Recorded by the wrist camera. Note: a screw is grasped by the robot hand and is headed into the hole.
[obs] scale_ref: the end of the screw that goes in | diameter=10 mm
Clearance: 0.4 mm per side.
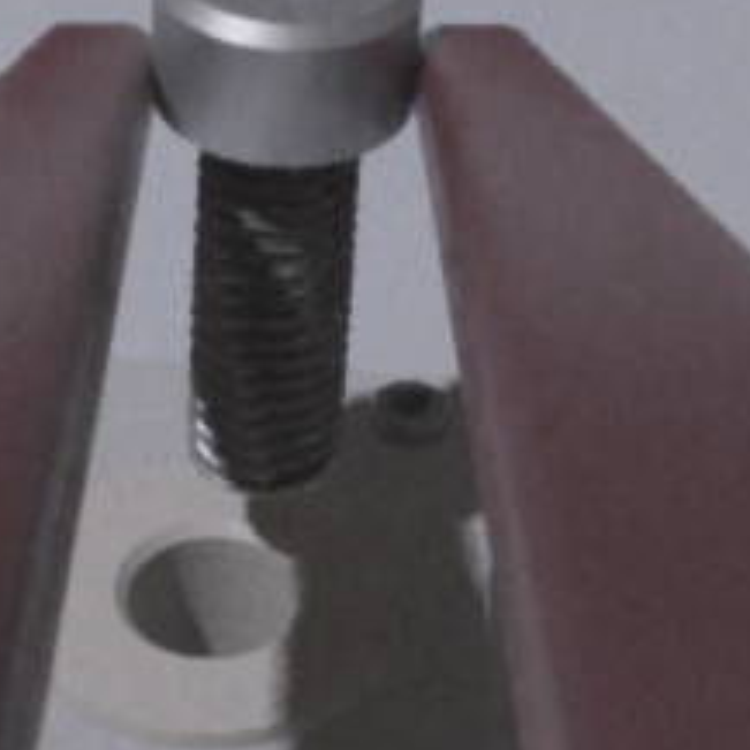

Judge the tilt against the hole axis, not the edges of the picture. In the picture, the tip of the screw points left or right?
left

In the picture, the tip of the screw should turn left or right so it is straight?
right

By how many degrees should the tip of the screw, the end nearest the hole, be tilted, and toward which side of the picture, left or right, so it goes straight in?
2° to the right

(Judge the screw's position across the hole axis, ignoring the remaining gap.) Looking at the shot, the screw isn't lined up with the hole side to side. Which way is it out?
Right

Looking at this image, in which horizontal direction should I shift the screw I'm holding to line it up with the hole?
To the left.

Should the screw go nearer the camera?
Yes

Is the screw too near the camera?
No

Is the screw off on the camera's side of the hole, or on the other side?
the other side
